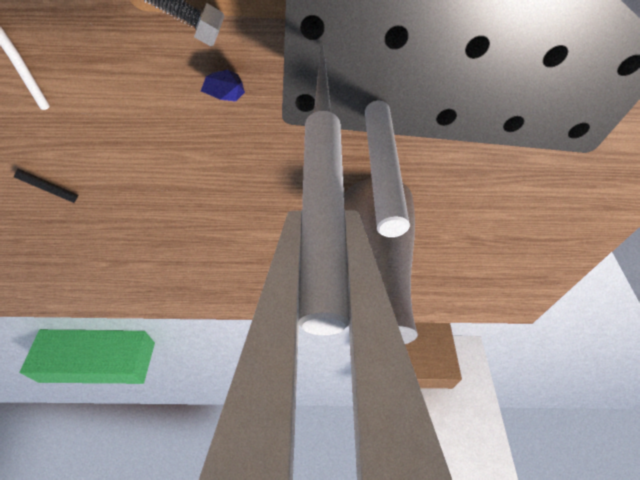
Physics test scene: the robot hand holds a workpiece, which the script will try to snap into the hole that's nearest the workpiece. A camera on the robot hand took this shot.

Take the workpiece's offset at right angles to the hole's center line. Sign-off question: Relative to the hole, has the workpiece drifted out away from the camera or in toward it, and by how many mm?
Out away from the camera, 7 mm
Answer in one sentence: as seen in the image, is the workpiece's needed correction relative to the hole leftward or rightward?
Its needed correction is leftward.
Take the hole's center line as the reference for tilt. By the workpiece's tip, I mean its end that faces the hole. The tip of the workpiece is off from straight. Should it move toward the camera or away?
away
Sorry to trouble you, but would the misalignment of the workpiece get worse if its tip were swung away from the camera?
No
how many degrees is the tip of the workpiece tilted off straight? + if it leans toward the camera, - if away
+2°
